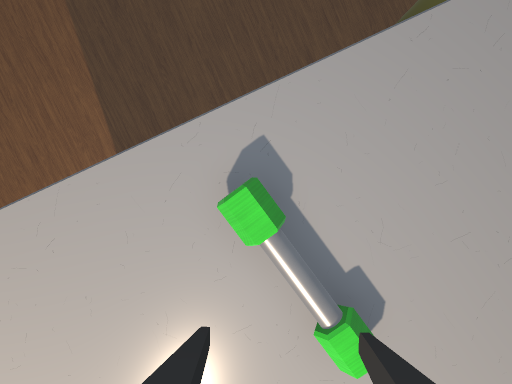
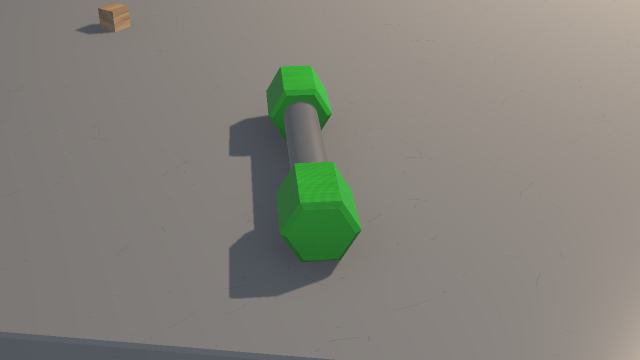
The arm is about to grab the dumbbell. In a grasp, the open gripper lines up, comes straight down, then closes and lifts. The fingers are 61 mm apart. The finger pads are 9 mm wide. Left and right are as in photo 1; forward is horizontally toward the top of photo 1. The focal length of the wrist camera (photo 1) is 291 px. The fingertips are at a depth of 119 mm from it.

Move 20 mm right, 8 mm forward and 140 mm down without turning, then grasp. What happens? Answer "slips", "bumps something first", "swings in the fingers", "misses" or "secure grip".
bumps something first

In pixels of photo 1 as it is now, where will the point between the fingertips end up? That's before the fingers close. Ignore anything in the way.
[293, 236]

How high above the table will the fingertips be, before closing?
25 mm
